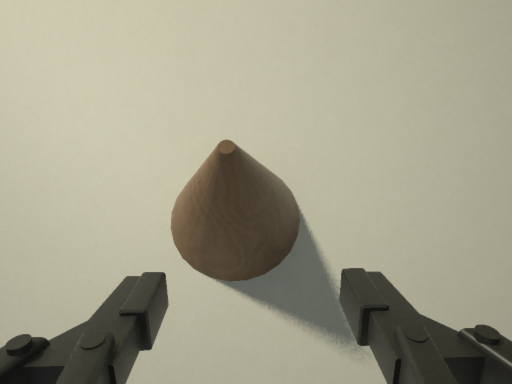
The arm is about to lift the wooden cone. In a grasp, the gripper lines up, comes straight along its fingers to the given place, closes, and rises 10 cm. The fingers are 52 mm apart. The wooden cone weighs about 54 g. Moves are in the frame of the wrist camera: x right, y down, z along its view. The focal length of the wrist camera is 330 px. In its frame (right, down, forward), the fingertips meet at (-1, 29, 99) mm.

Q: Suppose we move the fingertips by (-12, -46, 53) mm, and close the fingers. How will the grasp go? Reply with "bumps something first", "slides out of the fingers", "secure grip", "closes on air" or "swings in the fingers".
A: slides out of the fingers
